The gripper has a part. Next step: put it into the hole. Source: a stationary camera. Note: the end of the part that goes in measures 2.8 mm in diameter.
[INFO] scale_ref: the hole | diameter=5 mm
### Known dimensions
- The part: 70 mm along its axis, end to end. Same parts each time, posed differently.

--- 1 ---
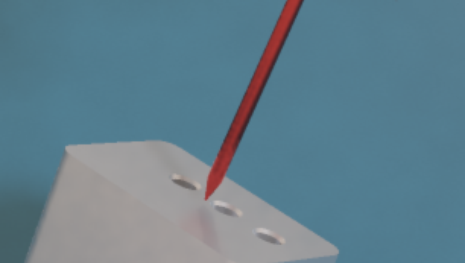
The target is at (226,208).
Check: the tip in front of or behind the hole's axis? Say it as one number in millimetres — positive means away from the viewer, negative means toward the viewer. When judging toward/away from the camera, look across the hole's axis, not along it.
-2.1

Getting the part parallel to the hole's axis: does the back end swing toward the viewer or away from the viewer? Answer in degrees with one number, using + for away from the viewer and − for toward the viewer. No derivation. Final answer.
-2

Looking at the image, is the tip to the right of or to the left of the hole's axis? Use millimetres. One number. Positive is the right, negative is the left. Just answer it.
-4.1
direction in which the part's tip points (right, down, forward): [-0.39, 0.89, 0.23]
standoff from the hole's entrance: 0.9 mm

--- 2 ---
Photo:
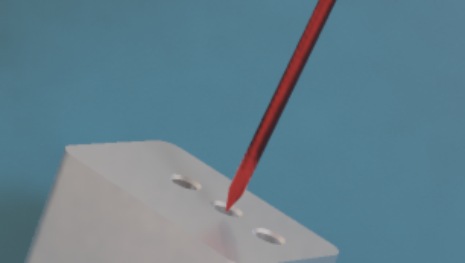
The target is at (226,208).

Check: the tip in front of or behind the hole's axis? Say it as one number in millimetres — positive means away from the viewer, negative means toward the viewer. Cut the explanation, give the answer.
-5.0

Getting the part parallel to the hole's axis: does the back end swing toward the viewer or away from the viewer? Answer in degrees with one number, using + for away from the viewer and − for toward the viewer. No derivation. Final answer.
4
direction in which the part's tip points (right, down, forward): [-0.39, 0.86, 0.33]
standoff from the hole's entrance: 1.4 mm

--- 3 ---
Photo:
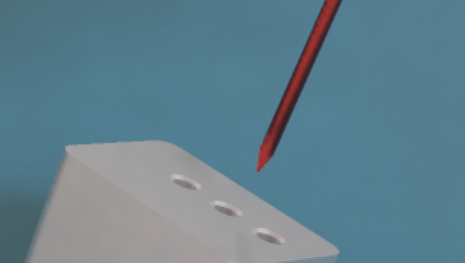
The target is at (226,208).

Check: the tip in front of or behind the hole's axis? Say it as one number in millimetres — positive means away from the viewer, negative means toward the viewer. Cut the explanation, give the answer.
-1.1

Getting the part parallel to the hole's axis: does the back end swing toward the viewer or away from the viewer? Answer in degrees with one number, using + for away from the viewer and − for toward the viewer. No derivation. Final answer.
5

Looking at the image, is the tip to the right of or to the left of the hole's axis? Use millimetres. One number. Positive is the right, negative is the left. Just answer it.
2.9
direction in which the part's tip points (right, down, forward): [-0.36, 0.87, 0.34]
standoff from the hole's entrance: 9.1 mm
